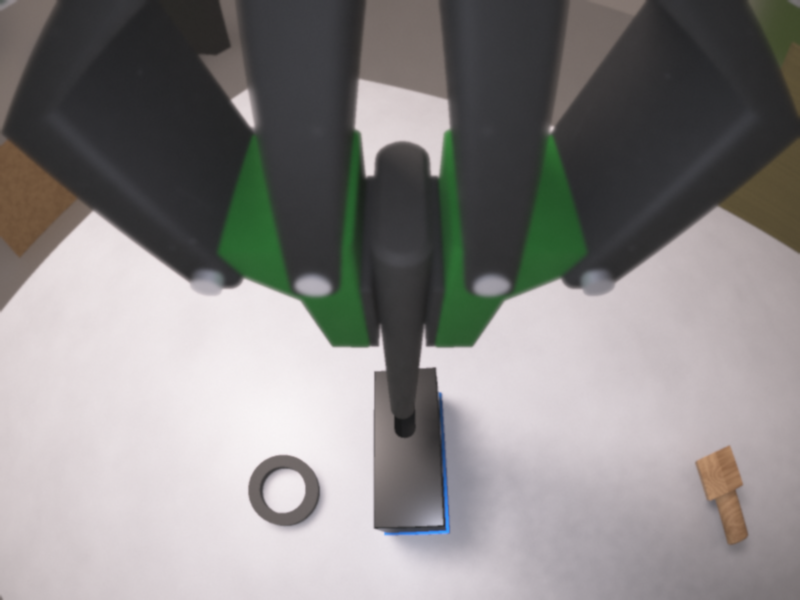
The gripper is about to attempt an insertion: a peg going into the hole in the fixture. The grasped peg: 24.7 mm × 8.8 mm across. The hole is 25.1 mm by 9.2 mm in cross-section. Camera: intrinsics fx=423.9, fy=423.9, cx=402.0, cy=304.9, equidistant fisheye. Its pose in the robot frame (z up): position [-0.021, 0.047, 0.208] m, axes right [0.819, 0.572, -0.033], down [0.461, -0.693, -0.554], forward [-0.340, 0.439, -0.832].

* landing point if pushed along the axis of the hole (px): [409, 409]
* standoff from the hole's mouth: 25.2 mm
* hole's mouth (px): [404, 410]
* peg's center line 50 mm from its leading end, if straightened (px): [381, 317]

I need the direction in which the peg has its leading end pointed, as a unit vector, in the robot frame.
[-0.10, 0.09, -0.99]
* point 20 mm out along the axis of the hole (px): [398, 393]
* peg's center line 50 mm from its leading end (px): [402, 337]
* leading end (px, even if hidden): [402, 387]

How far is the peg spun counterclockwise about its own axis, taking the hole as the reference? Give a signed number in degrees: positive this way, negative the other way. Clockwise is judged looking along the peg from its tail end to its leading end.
-2

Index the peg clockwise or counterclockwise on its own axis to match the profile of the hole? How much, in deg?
counterclockwise, 2 degrees
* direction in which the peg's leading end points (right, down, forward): [0.00, 0.44, 0.90]

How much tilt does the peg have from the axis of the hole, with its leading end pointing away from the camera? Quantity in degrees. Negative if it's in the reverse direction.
9

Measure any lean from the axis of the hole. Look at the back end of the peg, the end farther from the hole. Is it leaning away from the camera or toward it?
Toward it

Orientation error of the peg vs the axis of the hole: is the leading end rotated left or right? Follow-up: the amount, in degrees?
left, 4 degrees

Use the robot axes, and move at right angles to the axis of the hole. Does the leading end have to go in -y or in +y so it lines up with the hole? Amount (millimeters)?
-y, 1.4 mm
